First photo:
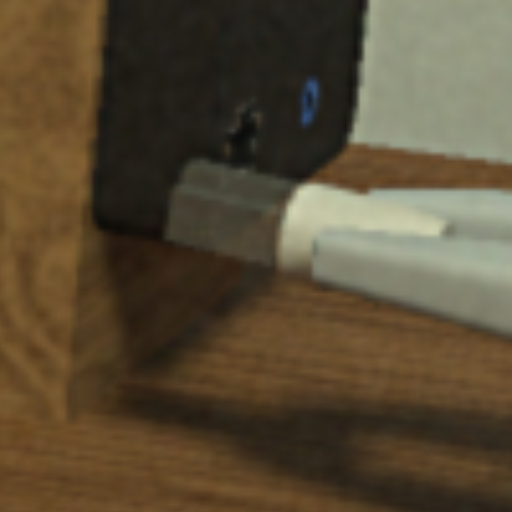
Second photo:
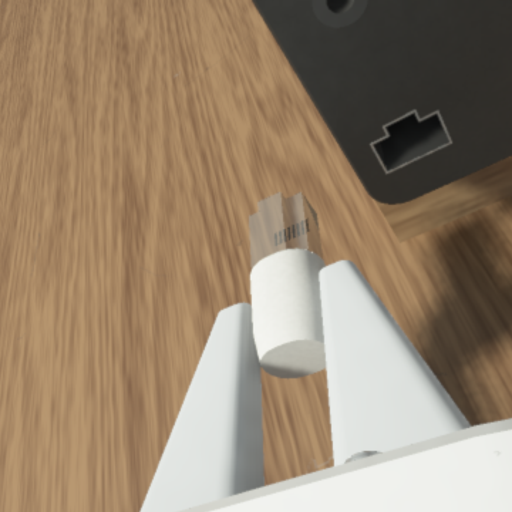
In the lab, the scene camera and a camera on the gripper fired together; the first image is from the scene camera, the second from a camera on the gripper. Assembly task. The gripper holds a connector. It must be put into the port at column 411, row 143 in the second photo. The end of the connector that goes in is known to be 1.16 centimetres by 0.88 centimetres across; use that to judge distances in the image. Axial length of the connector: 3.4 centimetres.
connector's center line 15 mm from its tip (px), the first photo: (294, 231)
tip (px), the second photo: (282, 214)
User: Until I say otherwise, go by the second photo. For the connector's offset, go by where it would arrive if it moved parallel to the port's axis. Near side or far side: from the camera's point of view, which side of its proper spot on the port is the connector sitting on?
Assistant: Far side
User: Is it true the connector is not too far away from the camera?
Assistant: No
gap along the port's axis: 2 mm
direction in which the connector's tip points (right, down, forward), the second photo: [-0.05, -0.82, 0.58]
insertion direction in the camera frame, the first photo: [-0.93, -0.17, 0.32]
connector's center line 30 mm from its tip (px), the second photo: (294, 339)
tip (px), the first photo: (183, 204)
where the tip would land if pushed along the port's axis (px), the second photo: (282, 208)
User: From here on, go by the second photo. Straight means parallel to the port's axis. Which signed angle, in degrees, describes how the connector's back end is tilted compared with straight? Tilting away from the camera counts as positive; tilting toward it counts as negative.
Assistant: +3°
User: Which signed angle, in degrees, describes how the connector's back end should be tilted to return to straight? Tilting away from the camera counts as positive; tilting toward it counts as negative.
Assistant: -3°
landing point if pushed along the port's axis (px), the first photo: (171, 202)
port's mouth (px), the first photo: (240, 149)
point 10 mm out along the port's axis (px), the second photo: (421, 178)
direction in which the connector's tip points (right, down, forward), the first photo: [-0.92, -0.22, 0.32]
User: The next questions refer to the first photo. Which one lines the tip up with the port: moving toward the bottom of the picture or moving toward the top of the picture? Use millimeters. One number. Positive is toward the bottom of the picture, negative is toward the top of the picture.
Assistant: -8
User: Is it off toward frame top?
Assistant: No
